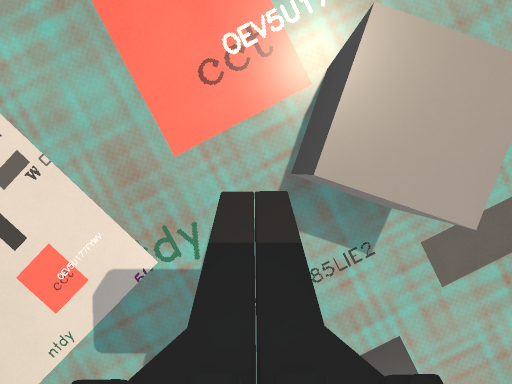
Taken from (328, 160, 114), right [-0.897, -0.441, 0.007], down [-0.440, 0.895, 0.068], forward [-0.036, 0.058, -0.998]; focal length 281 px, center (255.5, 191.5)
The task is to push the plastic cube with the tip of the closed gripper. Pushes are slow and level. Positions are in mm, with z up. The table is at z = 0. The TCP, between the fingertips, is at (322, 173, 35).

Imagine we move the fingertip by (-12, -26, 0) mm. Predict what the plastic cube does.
It slides, and turns clockwise by about 10° (seen from above).

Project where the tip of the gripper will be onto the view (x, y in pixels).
(334, 158)

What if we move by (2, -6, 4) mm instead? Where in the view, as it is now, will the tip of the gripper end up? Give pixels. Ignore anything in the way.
(259, 203)

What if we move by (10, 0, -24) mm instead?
(229, 199)
